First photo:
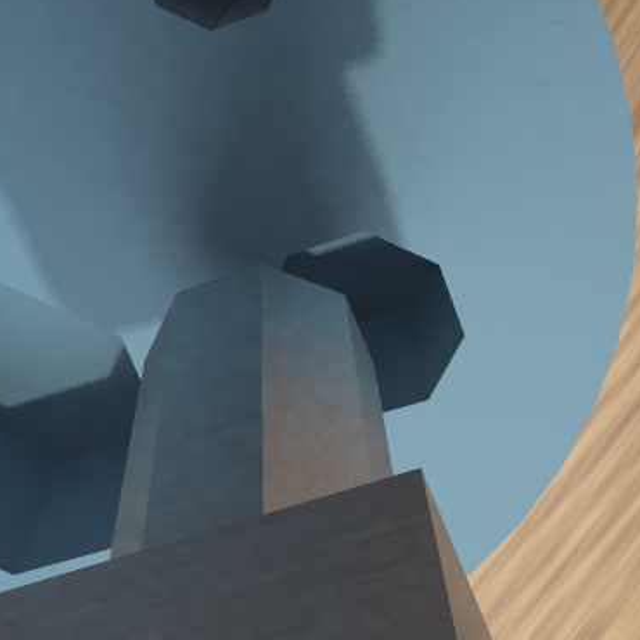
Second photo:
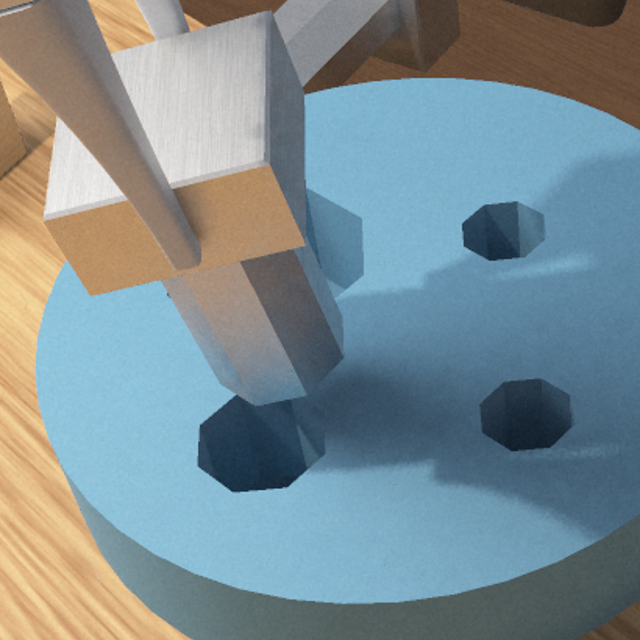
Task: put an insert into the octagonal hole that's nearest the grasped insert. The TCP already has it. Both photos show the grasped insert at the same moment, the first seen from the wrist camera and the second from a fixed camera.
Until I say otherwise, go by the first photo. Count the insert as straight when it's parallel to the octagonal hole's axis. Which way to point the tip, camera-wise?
Away from the camera.

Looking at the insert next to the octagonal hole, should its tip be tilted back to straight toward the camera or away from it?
Its tip should be tilted back away from the camera.

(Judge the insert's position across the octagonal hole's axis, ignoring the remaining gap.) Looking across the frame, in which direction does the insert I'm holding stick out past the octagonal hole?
To the left.

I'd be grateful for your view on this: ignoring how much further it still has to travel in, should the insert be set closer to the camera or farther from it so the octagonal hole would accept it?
farther

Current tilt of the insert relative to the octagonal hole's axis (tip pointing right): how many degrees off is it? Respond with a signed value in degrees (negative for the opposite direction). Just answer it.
-6

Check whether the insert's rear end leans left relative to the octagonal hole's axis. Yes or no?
No
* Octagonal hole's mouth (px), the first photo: (358, 328)
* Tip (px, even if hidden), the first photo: (259, 358)
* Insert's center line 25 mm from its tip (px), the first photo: (259, 460)
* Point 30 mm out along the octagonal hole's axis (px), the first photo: (360, 413)
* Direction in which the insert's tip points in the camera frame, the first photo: [0.00, -0.39, 0.92]
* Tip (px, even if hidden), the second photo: (282, 353)
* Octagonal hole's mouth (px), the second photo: (261, 439)
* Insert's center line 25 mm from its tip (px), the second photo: (254, 296)
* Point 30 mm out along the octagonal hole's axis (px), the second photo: (242, 371)
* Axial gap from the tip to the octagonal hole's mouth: 19.2 mm
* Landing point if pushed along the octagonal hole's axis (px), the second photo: (293, 397)
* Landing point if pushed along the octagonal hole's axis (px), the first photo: (268, 309)
